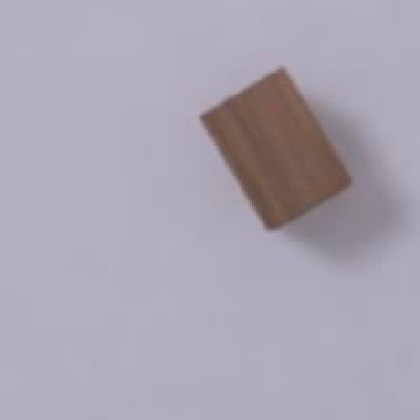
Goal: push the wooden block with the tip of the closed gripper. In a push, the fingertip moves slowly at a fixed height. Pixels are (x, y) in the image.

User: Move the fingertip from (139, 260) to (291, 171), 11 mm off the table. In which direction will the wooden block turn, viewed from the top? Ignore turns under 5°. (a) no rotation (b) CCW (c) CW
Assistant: b
